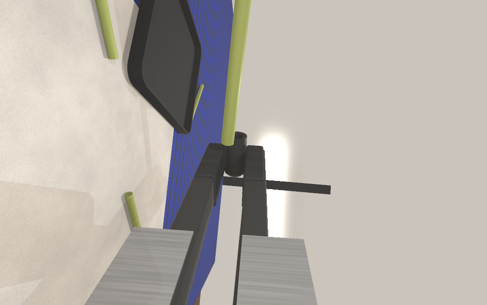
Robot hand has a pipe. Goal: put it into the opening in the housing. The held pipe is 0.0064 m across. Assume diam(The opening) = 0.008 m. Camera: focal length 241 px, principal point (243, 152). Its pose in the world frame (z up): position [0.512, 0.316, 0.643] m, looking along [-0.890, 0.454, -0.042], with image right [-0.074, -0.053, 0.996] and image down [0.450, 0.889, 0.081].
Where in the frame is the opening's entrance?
(235, 135)
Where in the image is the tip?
(227, 143)
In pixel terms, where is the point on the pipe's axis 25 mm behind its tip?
(232, 94)
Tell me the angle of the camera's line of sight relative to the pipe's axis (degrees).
64
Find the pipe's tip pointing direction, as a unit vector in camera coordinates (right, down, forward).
[-0.13, 0.88, 0.46]
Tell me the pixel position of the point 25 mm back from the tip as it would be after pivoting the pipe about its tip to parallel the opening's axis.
(227, 93)
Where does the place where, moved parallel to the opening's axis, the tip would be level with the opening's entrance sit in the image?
(227, 143)
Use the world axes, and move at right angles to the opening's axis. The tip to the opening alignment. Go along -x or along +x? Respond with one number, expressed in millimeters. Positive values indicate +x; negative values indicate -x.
-11.3
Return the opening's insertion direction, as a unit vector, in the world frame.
[0.00, 1.00, 0.02]
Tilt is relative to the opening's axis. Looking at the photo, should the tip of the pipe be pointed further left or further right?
It should be pointed further right.
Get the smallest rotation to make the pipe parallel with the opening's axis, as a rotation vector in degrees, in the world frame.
[5, 0, 0]
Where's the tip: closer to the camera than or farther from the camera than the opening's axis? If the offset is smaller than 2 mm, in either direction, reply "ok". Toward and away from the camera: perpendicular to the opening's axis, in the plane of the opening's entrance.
closer
